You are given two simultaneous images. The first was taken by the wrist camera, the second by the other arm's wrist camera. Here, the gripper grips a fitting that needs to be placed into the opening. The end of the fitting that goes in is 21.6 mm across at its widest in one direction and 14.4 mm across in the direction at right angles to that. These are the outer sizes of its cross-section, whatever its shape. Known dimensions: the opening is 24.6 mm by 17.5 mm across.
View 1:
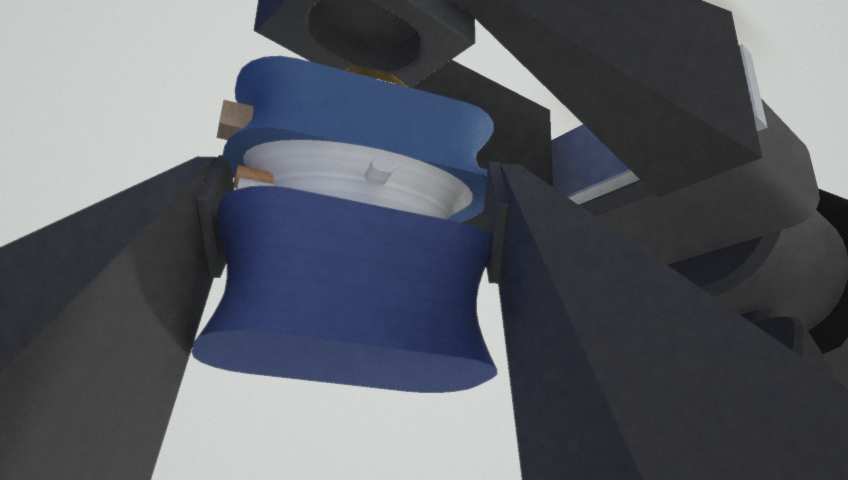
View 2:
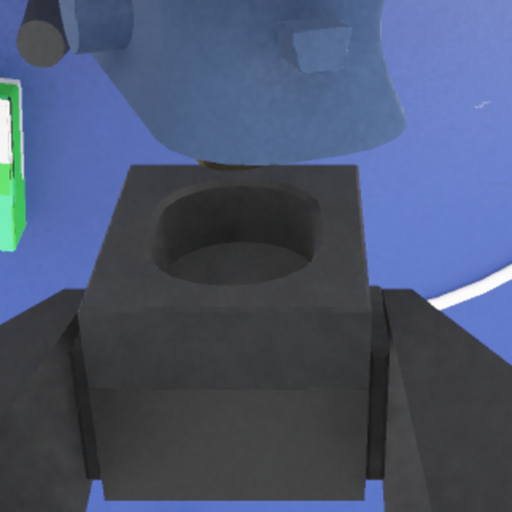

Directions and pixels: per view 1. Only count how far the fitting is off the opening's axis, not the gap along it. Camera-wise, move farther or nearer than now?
Nearer
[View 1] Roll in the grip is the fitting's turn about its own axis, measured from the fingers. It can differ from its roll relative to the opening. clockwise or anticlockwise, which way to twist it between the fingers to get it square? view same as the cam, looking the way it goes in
anticlockwise
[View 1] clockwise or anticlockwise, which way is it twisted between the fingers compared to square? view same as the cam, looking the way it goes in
clockwise
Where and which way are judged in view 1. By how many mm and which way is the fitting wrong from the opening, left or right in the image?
1.5 mm right
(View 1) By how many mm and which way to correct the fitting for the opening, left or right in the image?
1.5 mm left
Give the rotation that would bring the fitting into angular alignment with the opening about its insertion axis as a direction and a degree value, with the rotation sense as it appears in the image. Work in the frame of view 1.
clockwise 21.6 deg
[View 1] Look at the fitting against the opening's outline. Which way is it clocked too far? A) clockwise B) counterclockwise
B
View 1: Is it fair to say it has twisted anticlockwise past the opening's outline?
Yes
